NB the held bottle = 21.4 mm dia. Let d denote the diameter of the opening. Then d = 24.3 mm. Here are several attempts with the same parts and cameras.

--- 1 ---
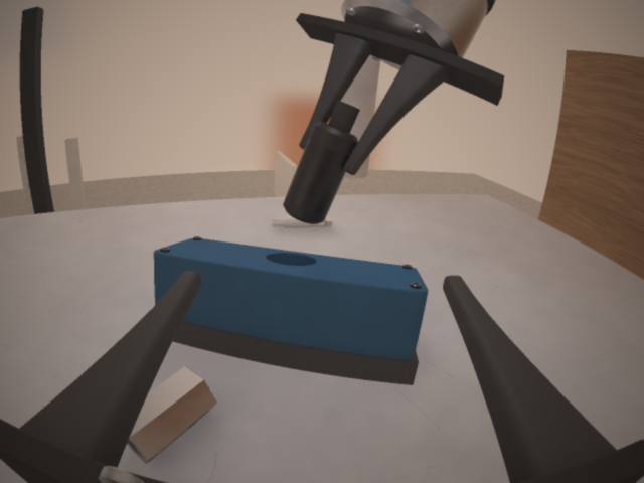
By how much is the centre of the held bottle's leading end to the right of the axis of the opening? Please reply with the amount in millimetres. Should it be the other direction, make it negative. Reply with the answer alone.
3.3

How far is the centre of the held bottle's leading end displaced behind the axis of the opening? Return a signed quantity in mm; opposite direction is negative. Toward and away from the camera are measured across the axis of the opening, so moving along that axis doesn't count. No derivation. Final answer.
5.3

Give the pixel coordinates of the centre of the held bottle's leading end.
(302,215)

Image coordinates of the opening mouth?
(291,258)

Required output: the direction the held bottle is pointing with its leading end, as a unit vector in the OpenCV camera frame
[-0.38, 0.85, 0.37]

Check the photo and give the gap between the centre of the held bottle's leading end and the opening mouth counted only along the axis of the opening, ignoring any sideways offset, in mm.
20.3

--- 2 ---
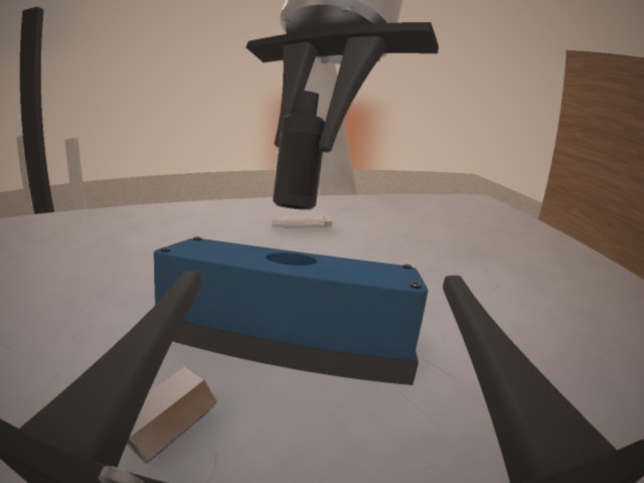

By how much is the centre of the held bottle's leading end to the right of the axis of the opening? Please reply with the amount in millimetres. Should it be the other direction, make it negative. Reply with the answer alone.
-1.0

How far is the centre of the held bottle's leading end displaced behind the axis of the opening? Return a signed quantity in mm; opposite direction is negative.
9.1

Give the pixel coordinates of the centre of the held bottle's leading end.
(293,207)

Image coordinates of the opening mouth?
(291,258)

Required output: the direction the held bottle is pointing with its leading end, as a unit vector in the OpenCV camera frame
[-0.13, 0.97, 0.19]

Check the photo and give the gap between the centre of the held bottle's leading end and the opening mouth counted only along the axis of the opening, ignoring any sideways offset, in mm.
23.6

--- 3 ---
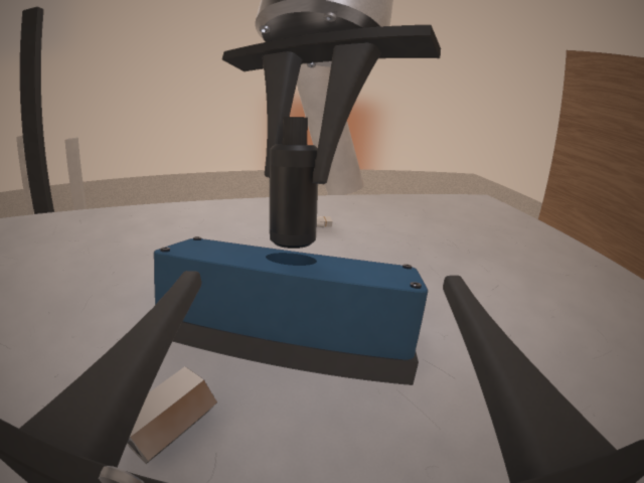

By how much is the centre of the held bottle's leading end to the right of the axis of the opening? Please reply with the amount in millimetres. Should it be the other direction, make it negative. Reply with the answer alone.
0.0

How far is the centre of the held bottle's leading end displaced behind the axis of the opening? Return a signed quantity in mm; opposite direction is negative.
-2.8

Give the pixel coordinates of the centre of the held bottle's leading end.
(292,242)

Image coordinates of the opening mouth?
(291,258)

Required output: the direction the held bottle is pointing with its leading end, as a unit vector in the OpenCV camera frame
[-0.04, 0.95, 0.30]

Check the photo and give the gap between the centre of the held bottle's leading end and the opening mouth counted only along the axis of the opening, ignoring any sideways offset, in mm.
8.4

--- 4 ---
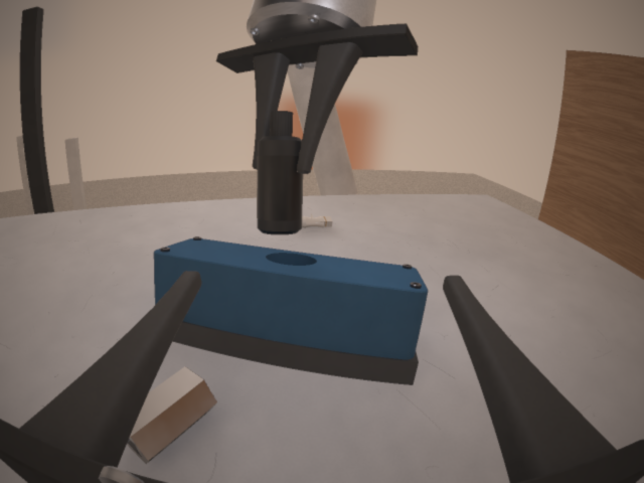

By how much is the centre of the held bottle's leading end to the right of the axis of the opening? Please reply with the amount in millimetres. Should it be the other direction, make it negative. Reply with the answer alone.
-6.7

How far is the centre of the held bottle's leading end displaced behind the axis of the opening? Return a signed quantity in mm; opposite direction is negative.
3.0

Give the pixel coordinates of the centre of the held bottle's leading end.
(279,231)

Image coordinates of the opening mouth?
(291,258)

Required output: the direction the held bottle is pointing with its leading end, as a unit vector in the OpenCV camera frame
[-0.02, 0.98, 0.19]

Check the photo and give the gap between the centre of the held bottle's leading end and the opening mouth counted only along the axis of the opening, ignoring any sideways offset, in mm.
11.8

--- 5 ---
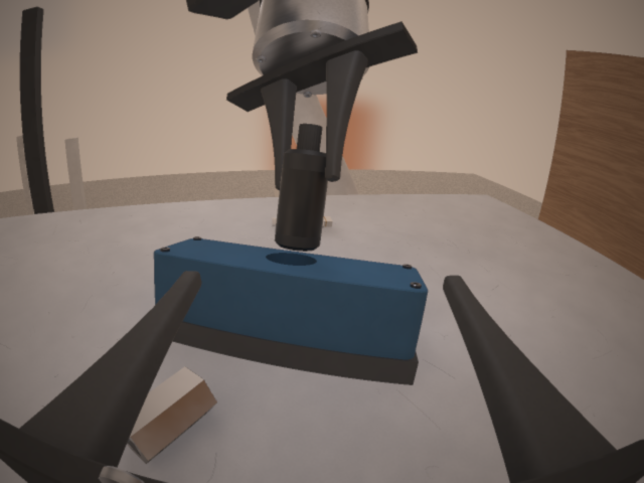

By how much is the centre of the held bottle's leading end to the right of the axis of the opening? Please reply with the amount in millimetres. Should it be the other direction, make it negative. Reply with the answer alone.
2.0

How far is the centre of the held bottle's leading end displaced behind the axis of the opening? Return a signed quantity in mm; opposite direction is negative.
-1.0

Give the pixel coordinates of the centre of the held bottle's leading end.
(296,246)

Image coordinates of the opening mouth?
(291,258)

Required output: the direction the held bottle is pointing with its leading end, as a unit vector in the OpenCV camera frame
[-0.12, 0.98, 0.18]

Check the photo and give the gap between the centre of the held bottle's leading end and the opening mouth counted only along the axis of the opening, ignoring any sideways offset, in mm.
6.1

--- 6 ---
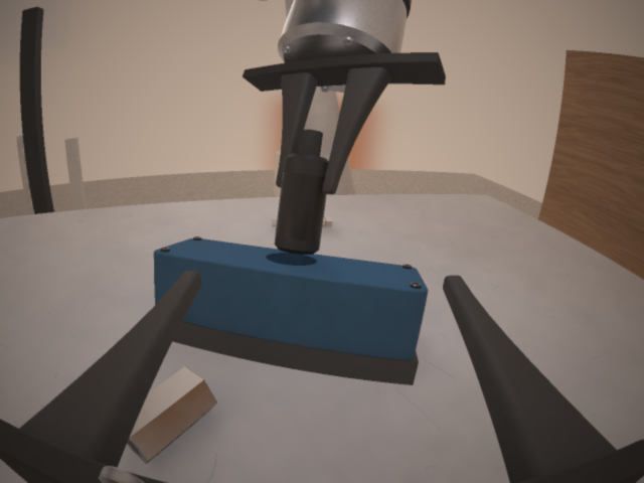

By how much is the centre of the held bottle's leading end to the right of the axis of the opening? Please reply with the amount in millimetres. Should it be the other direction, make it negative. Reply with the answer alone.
2.0

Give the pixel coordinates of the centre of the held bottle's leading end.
(296,250)

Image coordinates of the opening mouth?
(291,258)

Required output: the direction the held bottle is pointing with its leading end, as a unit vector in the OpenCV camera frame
[-0.13, 0.98, 0.12]

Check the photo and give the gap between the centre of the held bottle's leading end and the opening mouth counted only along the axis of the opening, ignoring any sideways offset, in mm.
4.0

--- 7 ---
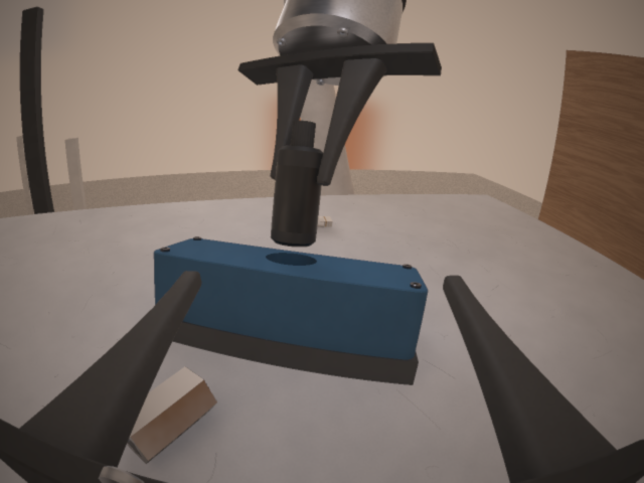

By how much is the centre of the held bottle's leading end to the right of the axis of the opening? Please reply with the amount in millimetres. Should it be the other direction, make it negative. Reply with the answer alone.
0.0

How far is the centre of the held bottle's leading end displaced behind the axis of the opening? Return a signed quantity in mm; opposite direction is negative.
0.0

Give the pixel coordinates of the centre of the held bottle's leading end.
(292,243)

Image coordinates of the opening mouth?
(291,258)

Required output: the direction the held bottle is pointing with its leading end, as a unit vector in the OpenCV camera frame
[-0.10, 0.98, 0.18]

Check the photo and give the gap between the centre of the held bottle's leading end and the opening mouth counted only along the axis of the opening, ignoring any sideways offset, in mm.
7.5

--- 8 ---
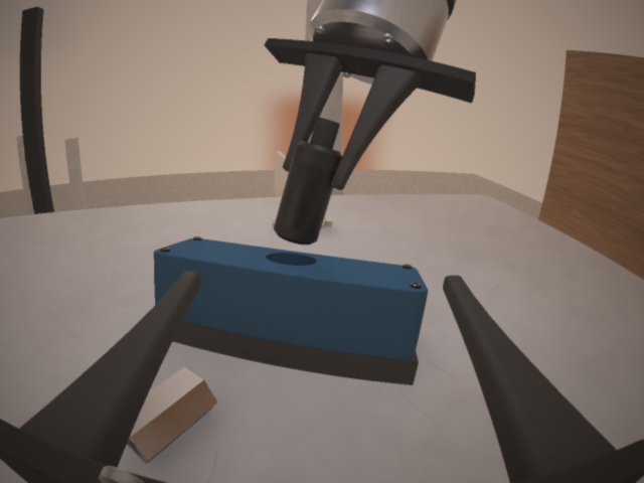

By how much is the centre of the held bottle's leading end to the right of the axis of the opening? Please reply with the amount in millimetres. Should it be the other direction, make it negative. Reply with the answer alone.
0.5

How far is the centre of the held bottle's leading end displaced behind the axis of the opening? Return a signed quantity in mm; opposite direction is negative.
0.9

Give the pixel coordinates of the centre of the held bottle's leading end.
(294,237)

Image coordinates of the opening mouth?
(291,258)

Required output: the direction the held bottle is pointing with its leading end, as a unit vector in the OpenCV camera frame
[-0.28, 0.92, 0.26]

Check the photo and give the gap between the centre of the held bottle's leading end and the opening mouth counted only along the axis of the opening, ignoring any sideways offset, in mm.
9.9
